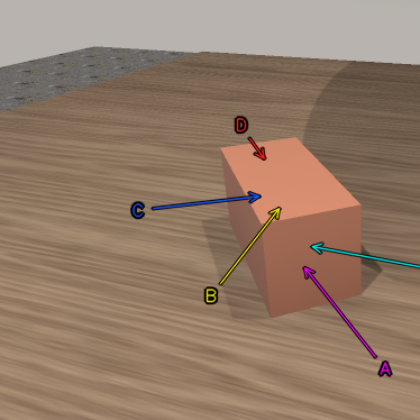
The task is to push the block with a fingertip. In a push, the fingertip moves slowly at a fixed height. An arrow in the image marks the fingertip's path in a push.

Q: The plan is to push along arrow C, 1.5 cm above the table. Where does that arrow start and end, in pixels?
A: From (152, 208) to (258, 196)

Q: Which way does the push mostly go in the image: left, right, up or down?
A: right

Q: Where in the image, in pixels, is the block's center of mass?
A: (285, 215)

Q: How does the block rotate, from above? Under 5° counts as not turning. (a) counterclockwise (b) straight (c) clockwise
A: c
